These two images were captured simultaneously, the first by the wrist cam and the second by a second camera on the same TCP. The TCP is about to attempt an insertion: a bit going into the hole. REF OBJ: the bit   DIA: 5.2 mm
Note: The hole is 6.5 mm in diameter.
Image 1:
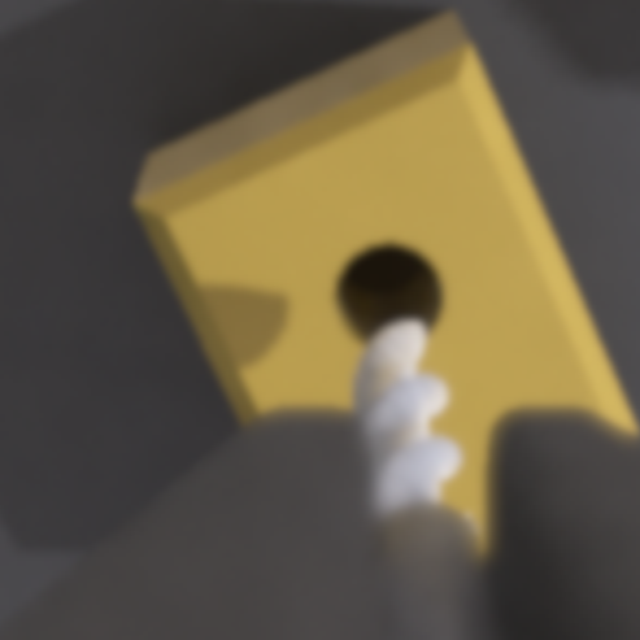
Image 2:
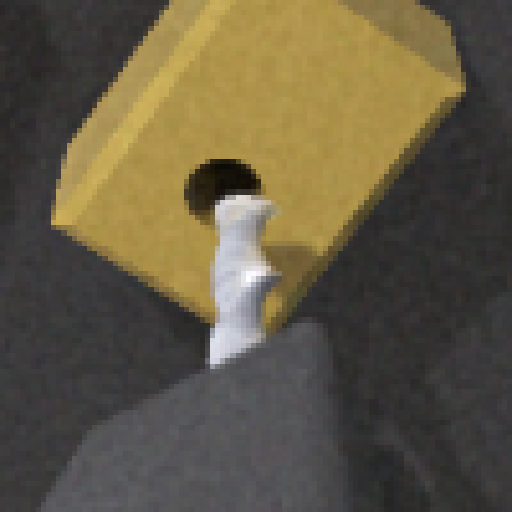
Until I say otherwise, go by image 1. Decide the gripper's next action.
Shift the bit 2 mm toward the top of the picture. Then slide it straight in.

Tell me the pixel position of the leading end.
[393, 360]

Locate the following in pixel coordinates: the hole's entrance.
[388, 297]

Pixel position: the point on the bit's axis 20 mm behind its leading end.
[406, 450]

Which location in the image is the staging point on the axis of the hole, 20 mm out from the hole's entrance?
[401, 377]

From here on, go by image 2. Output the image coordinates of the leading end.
[247, 208]

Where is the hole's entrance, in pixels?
[224, 194]

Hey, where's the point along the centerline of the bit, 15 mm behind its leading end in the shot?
[246, 288]

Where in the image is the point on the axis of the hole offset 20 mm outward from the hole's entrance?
[220, 297]

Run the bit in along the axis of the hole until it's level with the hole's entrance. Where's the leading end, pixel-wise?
[247, 180]

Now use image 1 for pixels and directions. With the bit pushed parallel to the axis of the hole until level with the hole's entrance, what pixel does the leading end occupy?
[390, 336]

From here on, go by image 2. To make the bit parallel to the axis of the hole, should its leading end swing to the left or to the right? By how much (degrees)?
0.0 deg
